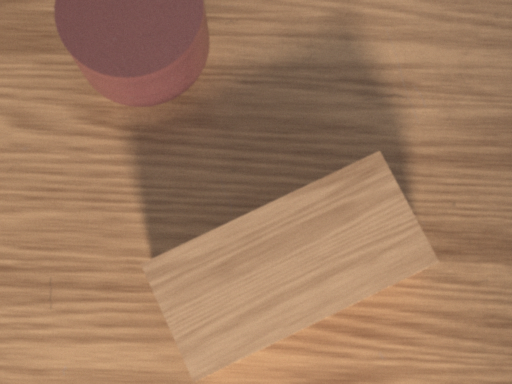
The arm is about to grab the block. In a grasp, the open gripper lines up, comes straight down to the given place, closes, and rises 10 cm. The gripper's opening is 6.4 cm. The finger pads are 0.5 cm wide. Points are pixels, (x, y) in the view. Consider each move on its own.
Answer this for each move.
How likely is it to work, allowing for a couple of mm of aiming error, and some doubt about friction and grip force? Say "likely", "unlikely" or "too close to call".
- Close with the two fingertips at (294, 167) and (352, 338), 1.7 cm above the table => likely
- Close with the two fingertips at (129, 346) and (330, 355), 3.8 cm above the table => unlikely
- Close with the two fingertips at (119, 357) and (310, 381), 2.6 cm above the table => unlikely
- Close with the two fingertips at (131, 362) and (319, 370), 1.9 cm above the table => unlikely
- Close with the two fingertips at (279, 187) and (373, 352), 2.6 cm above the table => likely
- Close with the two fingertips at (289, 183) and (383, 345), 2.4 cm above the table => likely
